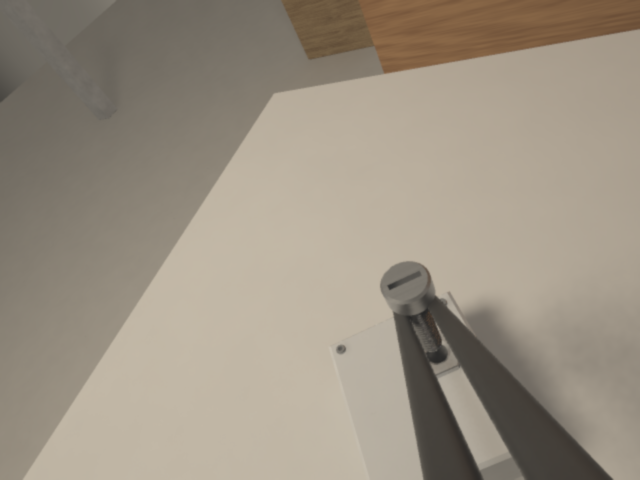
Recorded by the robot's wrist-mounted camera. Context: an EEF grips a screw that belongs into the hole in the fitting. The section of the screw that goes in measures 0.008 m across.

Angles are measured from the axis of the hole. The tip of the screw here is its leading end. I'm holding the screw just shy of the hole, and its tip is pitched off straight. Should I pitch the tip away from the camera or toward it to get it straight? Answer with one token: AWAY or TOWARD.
TOWARD
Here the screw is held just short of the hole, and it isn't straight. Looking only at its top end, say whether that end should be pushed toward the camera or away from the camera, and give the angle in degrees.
Away from the camera, 2°
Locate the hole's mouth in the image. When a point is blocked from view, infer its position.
[436, 352]
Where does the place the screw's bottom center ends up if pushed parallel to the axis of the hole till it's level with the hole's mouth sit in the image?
[443, 367]
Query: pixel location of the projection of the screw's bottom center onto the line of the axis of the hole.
[423, 326]
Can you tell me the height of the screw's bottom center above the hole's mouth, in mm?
19.8
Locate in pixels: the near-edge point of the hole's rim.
[440, 361]
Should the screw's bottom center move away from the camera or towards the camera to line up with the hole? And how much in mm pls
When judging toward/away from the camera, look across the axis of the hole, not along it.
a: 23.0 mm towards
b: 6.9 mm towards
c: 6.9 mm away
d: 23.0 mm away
c
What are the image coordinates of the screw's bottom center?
[431, 342]
